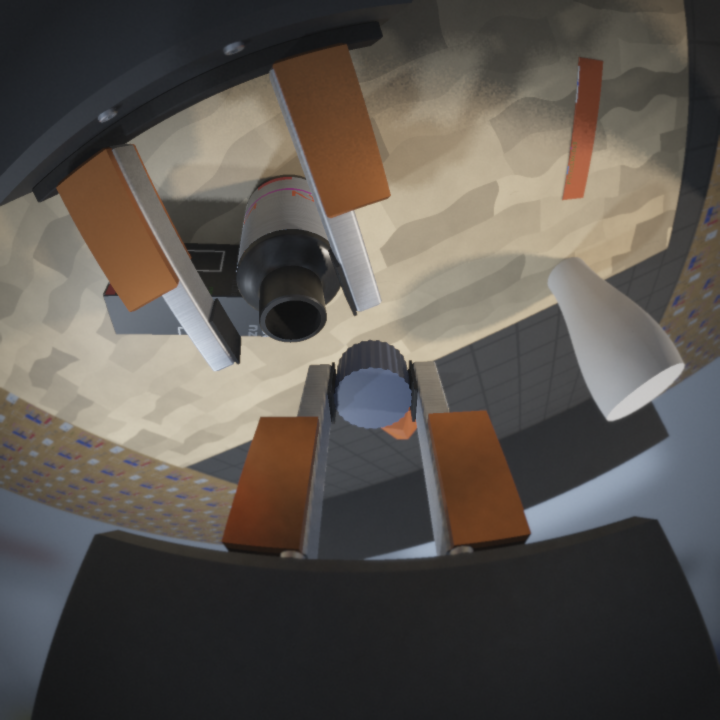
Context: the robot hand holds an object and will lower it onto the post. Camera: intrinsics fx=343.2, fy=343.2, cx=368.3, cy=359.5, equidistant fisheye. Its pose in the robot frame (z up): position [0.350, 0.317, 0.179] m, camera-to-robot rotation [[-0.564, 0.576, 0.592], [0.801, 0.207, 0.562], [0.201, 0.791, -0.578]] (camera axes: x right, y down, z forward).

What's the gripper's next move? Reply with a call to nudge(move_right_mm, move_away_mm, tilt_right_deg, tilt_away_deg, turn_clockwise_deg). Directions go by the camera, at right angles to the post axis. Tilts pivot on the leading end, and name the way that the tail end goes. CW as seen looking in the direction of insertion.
nudge(-28.2, -33.2, 10, 22, 0)
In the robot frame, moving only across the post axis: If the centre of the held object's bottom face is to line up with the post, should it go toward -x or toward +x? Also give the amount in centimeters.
0.93 cm -x
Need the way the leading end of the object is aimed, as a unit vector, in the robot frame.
[0.19, 0.36, -0.91]
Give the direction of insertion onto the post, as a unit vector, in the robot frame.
[0.00, 0.00, -1.00]
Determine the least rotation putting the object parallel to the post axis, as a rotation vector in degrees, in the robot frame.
[-21, 11, 0]
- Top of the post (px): (293, 321)
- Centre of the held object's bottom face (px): (372, 370)
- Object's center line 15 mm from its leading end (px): (372, 390)
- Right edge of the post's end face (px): (325, 315)
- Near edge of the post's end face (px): (286, 297)
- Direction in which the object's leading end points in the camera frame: [-0.01, -0.54, 0.84]
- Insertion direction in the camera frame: [-0.20, -0.79, 0.58]
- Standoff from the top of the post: 0.65 cm
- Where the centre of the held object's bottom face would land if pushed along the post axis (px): (369, 358)
